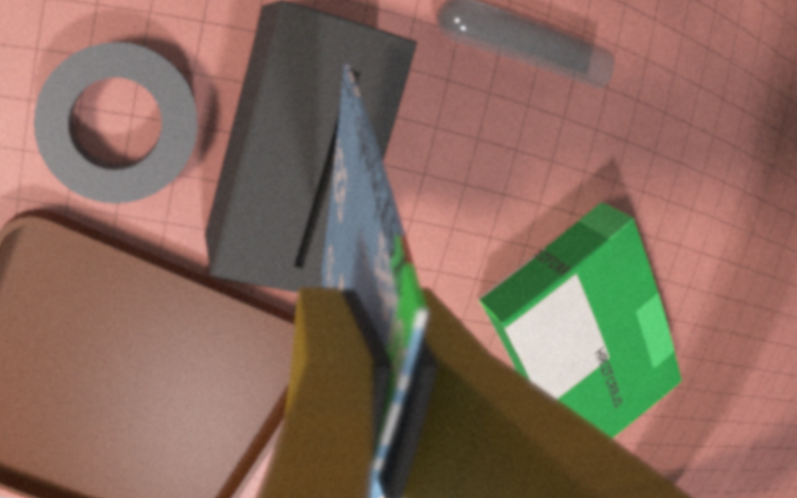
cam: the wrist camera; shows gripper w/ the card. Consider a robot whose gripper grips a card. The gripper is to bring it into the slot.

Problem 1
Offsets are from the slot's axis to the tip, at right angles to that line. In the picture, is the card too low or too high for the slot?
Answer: It's too high in the picture.

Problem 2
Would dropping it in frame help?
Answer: Yes

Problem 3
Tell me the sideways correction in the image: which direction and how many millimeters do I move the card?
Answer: Right, 3.3 mm

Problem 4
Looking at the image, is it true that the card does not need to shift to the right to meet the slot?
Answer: No

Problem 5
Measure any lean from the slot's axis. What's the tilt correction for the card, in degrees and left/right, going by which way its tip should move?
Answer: 9° left

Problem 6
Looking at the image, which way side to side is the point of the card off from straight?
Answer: Right

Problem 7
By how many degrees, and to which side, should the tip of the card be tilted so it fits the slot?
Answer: 9° to the left

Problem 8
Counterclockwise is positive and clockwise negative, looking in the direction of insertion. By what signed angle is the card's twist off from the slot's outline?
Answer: +13°

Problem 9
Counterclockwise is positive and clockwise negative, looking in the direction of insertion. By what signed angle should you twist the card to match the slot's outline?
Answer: -13°

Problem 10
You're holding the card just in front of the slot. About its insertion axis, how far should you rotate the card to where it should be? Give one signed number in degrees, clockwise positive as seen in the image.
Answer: +13°

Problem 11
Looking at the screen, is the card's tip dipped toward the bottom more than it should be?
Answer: No

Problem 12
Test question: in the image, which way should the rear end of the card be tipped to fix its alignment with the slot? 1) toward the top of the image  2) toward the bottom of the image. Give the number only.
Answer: 1
